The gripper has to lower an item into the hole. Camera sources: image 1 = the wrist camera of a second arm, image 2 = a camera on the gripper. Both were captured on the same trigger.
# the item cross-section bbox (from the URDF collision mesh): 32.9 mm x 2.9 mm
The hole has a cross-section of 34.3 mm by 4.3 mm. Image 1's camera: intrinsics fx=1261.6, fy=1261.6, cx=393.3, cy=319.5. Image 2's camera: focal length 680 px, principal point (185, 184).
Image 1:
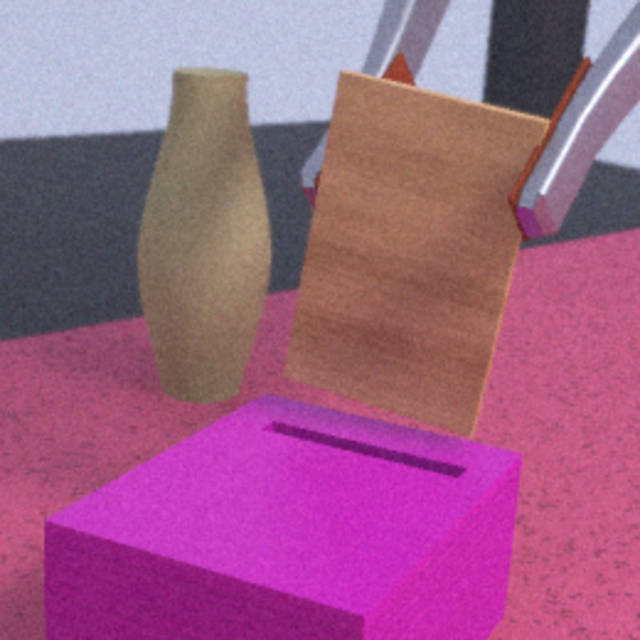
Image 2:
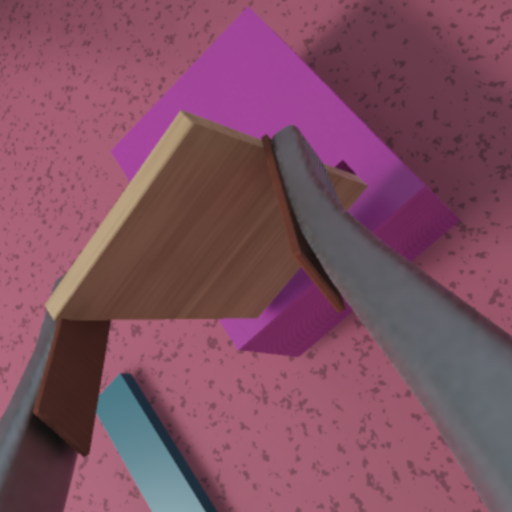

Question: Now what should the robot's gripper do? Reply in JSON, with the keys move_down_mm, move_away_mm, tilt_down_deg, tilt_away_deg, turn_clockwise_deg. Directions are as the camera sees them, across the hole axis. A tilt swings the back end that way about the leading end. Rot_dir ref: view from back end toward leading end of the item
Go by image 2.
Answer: {"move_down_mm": -2.2, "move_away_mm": 8.3, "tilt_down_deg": -7, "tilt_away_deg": -2, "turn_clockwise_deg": 6}

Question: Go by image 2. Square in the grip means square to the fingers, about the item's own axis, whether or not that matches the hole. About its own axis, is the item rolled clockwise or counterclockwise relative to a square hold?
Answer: counterclockwise
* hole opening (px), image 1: (361, 448)
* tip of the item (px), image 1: (377, 404)
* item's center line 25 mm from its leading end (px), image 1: (408, 260)
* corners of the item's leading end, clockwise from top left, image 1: (282, 377), (289, 373), (474, 432), (470, 438)
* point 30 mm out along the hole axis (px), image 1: (375, 264)
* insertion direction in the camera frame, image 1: [-0.07, 0.95, 0.29]
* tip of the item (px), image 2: (306, 249)
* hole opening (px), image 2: (284, 226)
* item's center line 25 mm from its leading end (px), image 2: (230, 237)
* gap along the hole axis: 4.4 mm
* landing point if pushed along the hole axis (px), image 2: (315, 253)
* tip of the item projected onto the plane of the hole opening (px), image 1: (375, 429)

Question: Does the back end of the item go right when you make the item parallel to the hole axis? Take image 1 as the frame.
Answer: no

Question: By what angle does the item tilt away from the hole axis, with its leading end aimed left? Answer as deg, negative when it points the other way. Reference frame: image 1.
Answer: 7

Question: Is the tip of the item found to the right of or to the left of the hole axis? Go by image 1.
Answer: right

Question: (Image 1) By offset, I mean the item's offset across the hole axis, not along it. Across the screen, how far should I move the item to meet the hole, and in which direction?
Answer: 2.0 mm to the left
